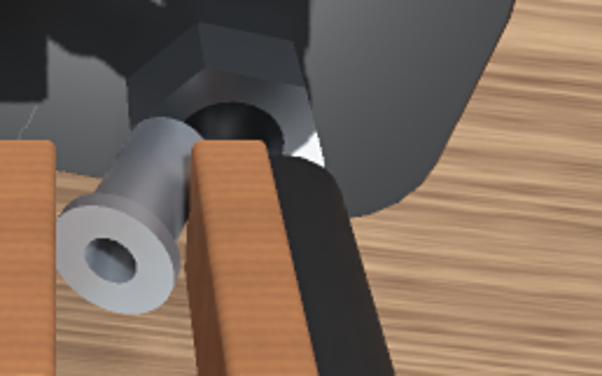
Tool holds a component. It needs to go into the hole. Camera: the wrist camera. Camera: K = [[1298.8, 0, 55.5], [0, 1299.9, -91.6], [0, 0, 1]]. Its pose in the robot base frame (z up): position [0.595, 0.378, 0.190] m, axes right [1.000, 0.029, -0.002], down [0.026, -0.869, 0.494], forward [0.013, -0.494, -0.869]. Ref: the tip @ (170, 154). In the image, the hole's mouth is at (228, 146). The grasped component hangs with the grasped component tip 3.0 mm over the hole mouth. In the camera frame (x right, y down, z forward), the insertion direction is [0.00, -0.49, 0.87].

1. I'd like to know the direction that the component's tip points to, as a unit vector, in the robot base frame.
[0.40, -0.02, -0.92]
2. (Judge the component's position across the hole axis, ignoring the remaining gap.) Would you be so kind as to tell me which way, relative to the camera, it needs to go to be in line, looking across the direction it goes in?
Away from the camera
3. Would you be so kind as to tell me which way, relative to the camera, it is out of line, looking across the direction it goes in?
Toward the camera
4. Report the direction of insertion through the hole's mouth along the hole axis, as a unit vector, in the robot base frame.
[0.00, 0.00, -1.00]
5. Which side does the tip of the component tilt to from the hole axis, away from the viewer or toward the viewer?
Away
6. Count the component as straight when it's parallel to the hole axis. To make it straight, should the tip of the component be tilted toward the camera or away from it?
The tip should be tilted 6.1° toward the camera.
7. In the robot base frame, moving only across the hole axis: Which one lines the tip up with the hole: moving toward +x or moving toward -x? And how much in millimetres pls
+x, 6.8 mm
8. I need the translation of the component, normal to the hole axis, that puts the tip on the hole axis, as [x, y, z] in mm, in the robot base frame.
[6.8, -1.2, 0.0]
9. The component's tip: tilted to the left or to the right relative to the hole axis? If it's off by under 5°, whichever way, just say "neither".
Right
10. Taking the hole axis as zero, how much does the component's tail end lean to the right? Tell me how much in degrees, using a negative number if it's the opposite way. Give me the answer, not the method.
-22.5
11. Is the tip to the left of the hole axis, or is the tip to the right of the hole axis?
Left
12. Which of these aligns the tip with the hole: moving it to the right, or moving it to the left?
Right
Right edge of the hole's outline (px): (284, 139)
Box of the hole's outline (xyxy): [172, 102, 284, 189]
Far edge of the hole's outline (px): (233, 188)
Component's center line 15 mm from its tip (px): (121, 241)
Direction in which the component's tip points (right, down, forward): [0.40, -0.42, 0.81]
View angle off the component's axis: 41.2°
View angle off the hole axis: 40.5°
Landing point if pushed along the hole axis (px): (167, 136)
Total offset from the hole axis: 6.9 mm
